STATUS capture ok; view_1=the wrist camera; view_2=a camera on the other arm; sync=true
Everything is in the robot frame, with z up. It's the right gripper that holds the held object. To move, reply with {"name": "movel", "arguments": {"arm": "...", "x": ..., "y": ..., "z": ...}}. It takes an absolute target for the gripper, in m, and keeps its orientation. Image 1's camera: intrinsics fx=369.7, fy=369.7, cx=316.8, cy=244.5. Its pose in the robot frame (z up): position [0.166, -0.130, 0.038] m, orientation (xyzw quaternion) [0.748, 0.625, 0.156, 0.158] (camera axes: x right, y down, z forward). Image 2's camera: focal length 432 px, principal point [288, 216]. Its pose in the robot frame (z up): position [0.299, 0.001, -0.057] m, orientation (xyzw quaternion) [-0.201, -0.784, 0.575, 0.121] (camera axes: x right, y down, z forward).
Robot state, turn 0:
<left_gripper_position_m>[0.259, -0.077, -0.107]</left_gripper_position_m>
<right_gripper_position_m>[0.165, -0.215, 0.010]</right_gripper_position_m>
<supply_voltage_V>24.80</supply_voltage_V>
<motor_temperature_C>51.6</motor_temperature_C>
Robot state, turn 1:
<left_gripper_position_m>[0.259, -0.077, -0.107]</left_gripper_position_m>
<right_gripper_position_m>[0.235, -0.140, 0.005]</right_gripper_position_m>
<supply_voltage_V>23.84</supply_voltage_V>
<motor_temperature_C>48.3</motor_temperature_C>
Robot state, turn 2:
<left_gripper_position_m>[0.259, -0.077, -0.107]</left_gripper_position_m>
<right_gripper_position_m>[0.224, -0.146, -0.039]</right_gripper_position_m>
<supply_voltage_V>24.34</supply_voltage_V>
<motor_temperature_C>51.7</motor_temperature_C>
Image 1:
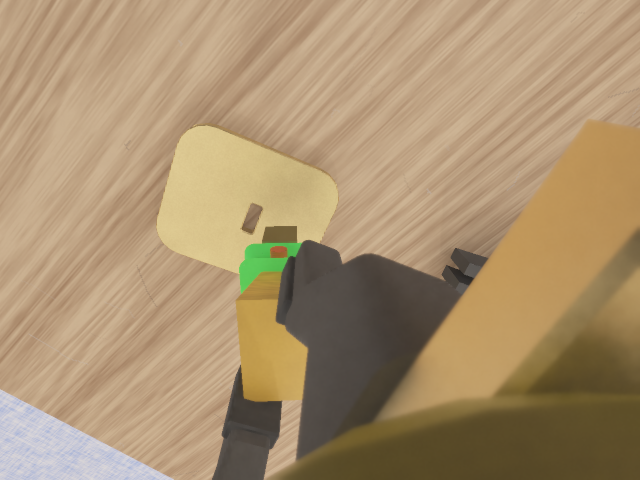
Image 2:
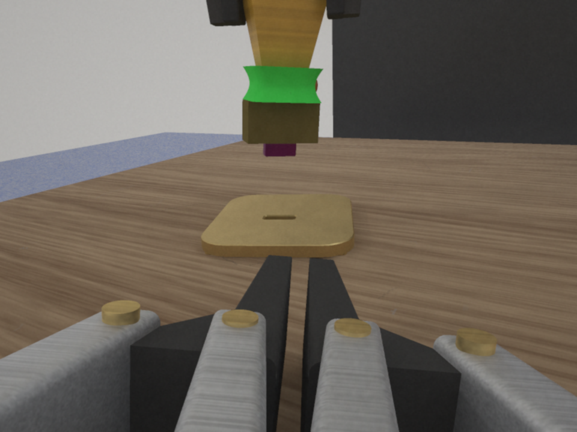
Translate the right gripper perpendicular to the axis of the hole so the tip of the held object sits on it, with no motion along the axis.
{"name": "movel", "arguments": {"arm": "right", "x": 0.218, "y": -0.160, "z": -0.039}}
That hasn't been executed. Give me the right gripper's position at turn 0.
[0.165, -0.215, 0.010]
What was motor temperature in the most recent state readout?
51.7 C
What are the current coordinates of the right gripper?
[0.224, -0.146, -0.039]
